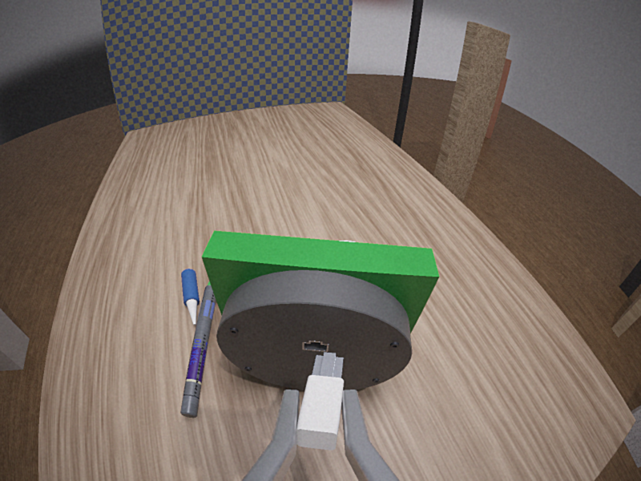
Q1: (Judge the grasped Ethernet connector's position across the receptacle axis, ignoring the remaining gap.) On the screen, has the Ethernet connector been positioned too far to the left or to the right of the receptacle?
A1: It has been positioned too far to the right.
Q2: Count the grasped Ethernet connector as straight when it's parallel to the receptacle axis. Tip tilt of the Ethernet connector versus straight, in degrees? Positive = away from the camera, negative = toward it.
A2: +22°
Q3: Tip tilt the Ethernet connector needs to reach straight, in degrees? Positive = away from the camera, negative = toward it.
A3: -22°
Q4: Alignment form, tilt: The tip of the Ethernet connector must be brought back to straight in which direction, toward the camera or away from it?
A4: The tip must be brought back 22° toward the camera.
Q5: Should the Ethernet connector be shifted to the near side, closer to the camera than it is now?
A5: No
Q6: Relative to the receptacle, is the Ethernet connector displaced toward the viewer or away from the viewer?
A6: Toward the viewer
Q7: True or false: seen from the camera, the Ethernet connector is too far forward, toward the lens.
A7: True
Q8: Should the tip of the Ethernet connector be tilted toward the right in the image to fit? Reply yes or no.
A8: no
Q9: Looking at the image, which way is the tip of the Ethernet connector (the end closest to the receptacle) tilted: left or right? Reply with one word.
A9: right
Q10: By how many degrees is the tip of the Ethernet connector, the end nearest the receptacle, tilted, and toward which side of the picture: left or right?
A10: 4° to the right
